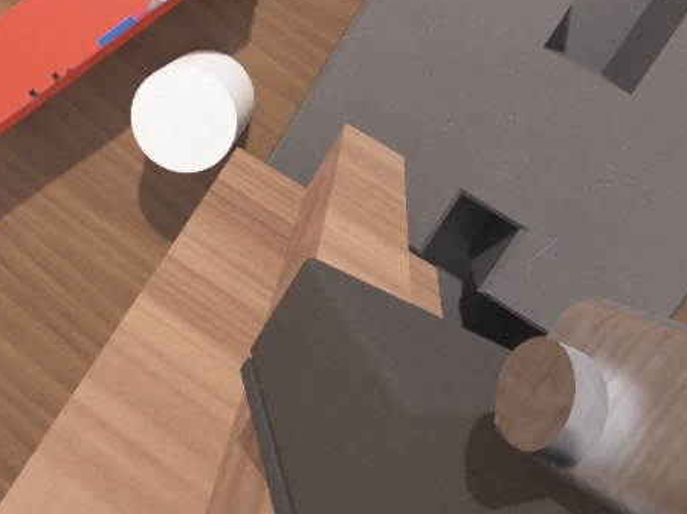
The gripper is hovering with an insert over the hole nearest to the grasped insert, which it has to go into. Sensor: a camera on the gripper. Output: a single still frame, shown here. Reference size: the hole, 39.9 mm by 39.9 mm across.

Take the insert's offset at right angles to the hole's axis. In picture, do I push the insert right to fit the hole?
Yes
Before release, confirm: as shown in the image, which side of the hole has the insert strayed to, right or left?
Left
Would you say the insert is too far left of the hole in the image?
Yes
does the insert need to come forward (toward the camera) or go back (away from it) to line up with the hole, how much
back, 14 mm
